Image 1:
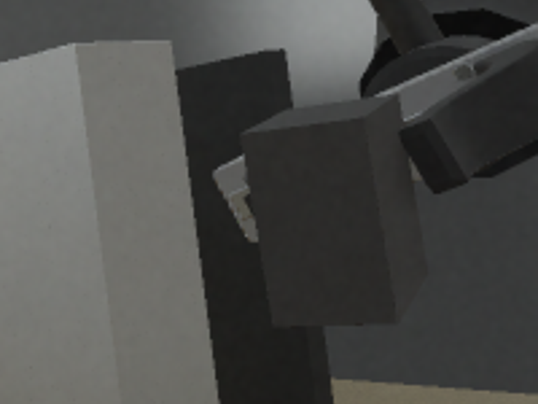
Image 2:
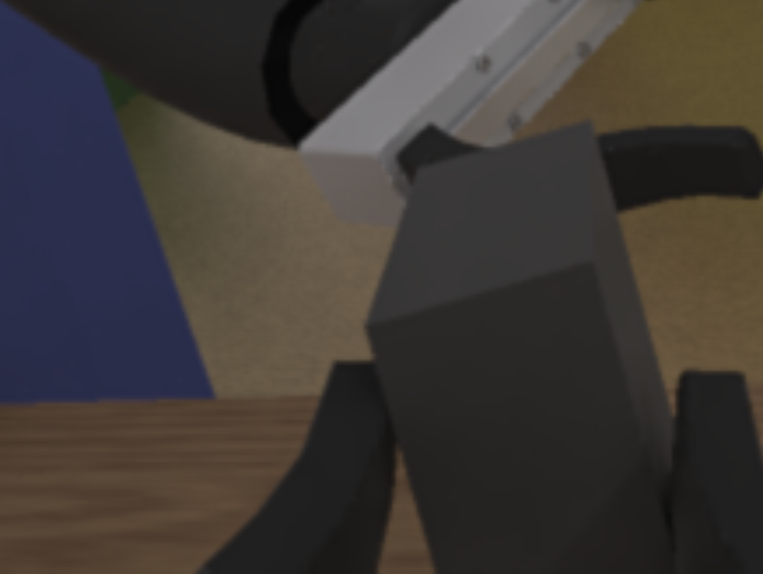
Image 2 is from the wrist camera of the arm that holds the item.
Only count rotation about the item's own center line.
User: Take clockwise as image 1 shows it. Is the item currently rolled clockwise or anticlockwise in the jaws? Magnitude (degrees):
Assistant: 19° clockwise

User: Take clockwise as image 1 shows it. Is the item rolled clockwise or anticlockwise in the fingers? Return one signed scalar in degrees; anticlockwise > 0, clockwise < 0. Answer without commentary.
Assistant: -19

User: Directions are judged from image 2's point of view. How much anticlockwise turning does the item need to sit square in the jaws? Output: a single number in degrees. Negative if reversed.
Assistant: -19

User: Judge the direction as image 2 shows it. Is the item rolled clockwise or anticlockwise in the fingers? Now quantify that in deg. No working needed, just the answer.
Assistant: 19° anticlockwise
